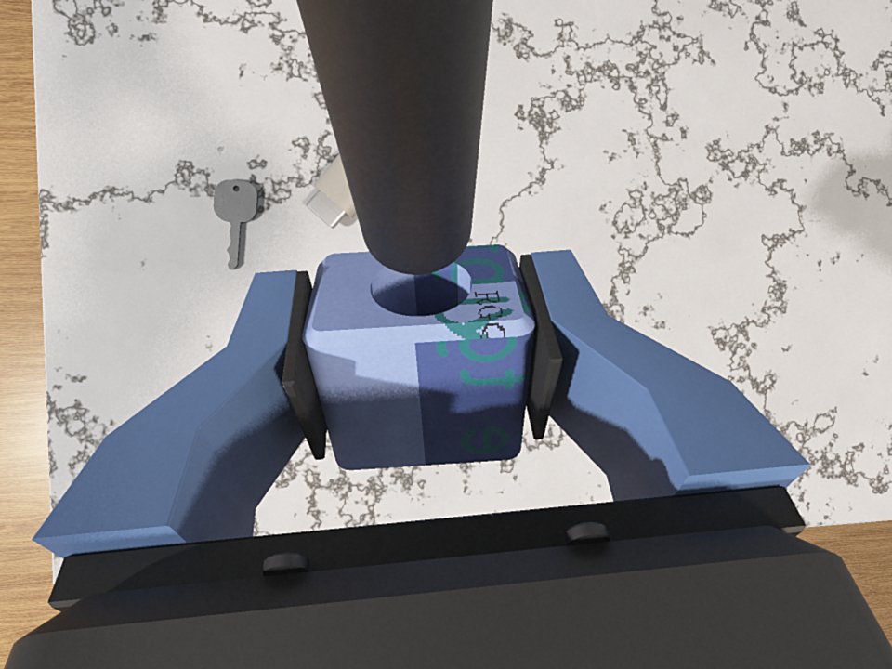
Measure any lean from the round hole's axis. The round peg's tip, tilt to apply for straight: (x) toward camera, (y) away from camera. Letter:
x
